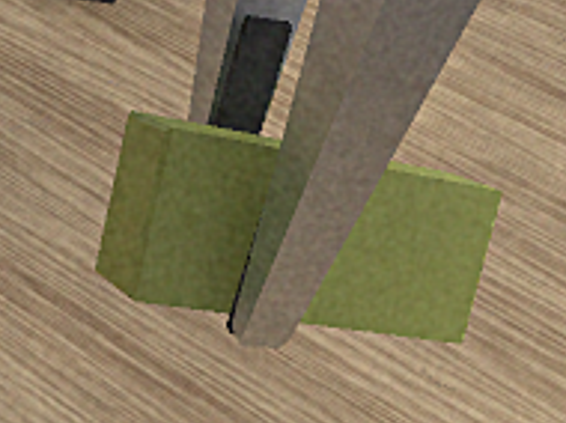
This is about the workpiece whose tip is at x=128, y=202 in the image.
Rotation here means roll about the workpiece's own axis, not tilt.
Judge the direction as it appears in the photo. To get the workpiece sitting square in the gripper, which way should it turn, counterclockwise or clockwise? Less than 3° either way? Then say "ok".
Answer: clockwise
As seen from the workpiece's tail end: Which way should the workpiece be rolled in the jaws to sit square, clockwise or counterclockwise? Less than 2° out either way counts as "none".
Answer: counterclockwise
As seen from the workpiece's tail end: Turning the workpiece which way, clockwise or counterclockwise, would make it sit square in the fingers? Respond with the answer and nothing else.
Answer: counterclockwise
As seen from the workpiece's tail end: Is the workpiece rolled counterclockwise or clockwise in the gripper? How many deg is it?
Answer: 16° clockwise
